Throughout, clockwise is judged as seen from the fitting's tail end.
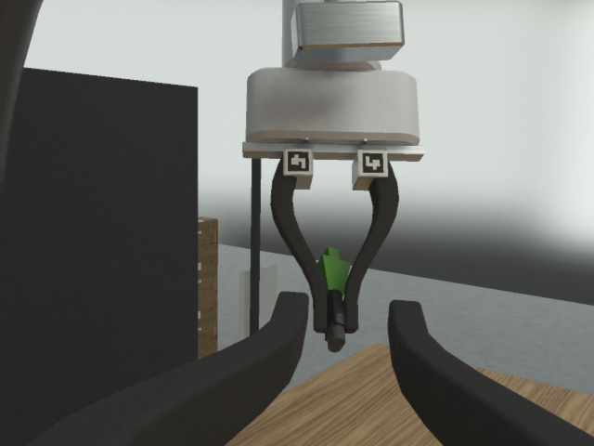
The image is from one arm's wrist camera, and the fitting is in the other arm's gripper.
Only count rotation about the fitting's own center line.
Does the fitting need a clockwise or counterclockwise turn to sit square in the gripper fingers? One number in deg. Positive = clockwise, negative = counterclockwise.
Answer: 21.2
